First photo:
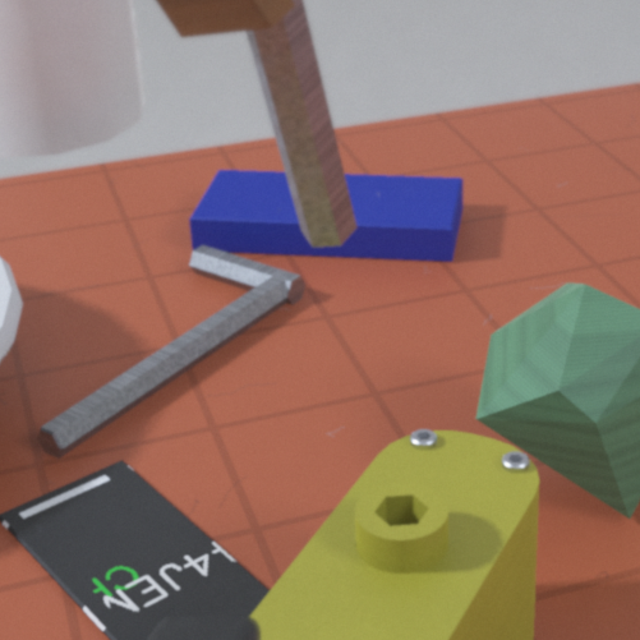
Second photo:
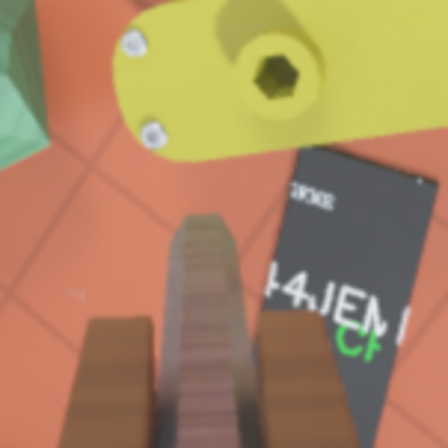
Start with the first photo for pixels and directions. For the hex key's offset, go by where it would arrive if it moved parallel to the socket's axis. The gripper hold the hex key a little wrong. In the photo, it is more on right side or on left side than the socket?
Left side

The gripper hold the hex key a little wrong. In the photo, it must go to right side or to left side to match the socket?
Right side

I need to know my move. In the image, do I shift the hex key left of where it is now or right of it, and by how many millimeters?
Right of it, 9 mm

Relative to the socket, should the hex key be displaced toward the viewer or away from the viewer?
Toward the viewer

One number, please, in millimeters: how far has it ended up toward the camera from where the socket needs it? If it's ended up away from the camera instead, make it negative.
-5 mm

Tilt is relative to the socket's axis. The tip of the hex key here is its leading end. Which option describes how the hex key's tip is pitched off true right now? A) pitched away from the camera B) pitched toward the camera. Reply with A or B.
A

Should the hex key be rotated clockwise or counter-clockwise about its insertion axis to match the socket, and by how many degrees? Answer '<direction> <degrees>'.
counter-clockwise 11

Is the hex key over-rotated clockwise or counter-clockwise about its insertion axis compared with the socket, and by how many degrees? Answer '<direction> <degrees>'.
clockwise 11

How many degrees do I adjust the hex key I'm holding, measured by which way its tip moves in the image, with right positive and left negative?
-8°
